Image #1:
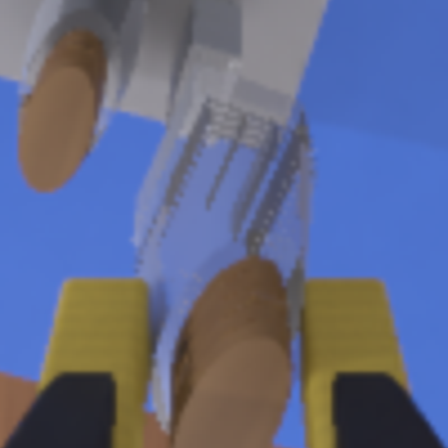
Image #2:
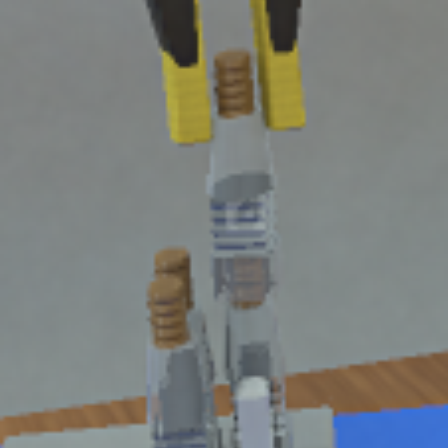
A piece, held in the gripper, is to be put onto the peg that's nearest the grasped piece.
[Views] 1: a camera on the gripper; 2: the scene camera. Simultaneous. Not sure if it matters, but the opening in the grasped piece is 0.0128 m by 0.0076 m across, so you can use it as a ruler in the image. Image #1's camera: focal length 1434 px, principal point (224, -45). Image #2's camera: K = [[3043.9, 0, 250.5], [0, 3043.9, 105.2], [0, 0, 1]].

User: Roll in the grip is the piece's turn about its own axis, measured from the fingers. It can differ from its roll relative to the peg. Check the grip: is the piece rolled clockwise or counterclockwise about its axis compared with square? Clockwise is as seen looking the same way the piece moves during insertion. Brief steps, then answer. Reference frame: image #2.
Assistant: Across its leading end, its midline runs from (220, 293) to (280, 291)
Square in the fingers, that would run from (221, 296) to (279, 288)
So it's rolled about 23° clockwise
So: Clockwise
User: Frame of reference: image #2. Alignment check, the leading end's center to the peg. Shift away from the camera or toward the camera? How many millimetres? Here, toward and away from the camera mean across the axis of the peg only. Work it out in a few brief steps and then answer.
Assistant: Image #2: leading end at (250, 292), peg at (251, 383)
Image #1: leading end at (219, 152), peg at (203, 99)
Let g be the gap along the axis, d the offset away from image #2's camera, and s the offset to the right in image #2
s ≈ 1.8 mm
In image #2 it looks 19.0 mm out along the axis: 0.97 g + 0.26 d = 19.0
In image #1 it looks 5.7 mm out along the axis: 0.33 g - 0.92 d + 0.19 s = 5.7
Solving: g = 19.3 mm, d = 1.1 mm
So: Toward, 1.1 mm
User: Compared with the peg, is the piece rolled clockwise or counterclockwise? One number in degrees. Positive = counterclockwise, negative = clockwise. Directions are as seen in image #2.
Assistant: -6
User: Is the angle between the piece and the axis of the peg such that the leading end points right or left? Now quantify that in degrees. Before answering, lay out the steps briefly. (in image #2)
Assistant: Leading end at (250, 292)
50 mm back along its center line: (232, 59)
If it were straight, that would be at (226, 58)
The difference has a component of 6.1 px right
At about 4.82 px/mm, that's 6.1 / 4.82 = 1.3 mm
Its back end leans asin(1.3 / 50) = 1° that way, so its leading end points left
So: Left, 1°
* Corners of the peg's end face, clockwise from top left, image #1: (193, 50), (240, 63), (213, 147), (167, 134)
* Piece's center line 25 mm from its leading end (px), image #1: (224, 259)
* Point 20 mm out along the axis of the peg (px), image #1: (201, 160)
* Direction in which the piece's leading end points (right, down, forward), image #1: [-0.02, -0.26, 0.97]
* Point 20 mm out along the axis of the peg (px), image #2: (241, 291)
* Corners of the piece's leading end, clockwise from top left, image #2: (226, 282), (285, 280), (275, 302), (214, 304)
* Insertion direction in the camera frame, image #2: [0.10, 0.98, 0.17]
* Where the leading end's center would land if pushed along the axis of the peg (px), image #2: (259, 380)
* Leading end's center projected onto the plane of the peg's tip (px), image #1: (220, 94)
